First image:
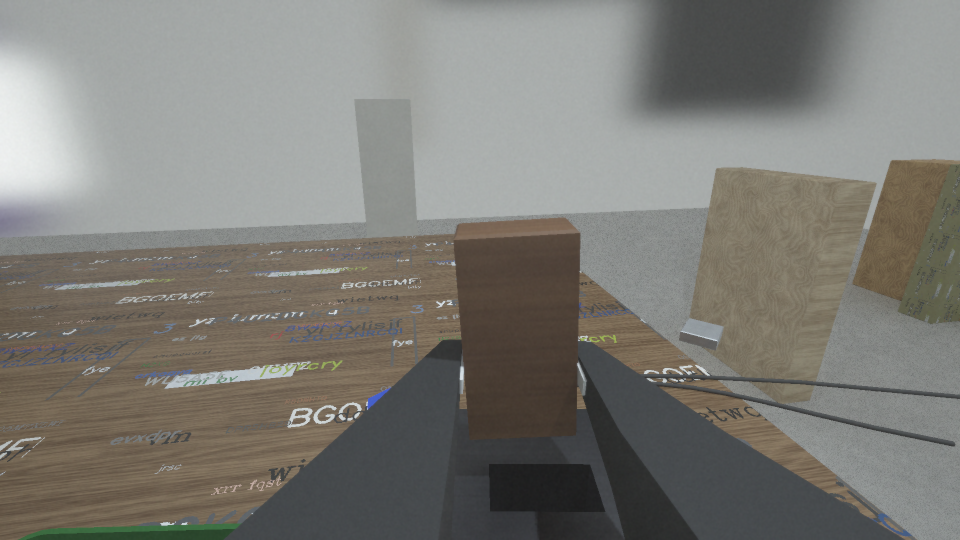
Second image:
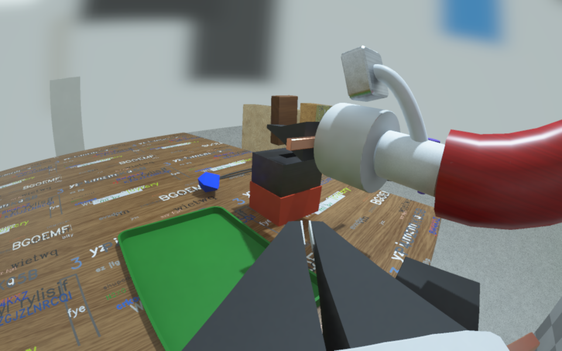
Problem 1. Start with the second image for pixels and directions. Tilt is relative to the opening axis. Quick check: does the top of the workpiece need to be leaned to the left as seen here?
No.

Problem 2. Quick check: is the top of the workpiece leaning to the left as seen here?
Yes.

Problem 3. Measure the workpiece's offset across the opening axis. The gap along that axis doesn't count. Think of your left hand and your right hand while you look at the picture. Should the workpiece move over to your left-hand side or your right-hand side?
It should move over to the right-hand side.

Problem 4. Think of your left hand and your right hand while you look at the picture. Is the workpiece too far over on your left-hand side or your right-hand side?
It's too far over on the left-hand side.

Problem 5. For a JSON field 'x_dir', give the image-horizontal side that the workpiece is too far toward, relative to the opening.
left

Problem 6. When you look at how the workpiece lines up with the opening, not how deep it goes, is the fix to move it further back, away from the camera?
No

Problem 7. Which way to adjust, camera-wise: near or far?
Near.

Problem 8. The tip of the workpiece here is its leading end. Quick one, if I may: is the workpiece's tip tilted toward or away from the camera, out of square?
Away
